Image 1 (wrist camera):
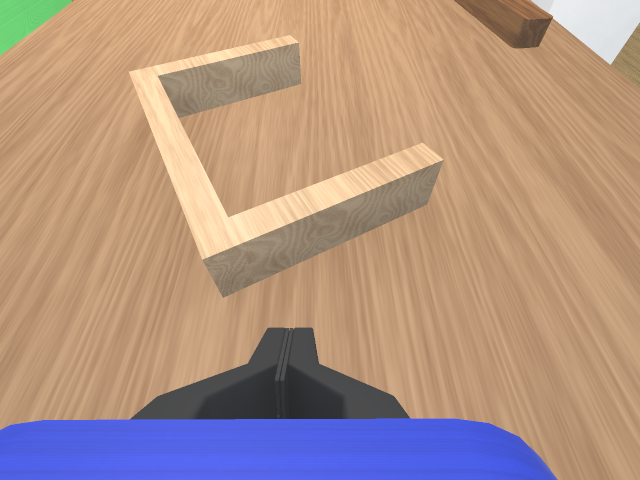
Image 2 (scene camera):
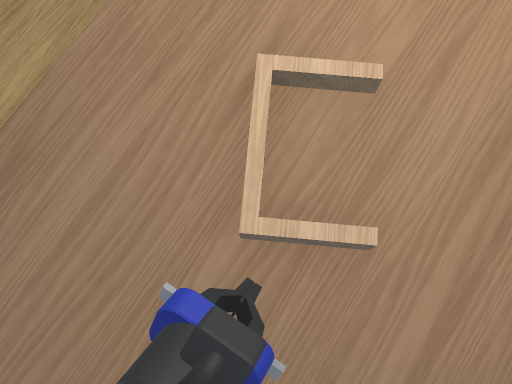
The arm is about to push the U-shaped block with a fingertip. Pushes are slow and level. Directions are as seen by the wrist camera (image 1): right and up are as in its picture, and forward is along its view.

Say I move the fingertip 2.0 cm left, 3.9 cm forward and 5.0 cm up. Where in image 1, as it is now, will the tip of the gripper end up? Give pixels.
(253, 210)

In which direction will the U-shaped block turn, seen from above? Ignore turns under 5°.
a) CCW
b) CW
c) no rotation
c

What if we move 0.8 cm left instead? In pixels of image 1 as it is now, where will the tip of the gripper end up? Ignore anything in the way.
(266, 361)
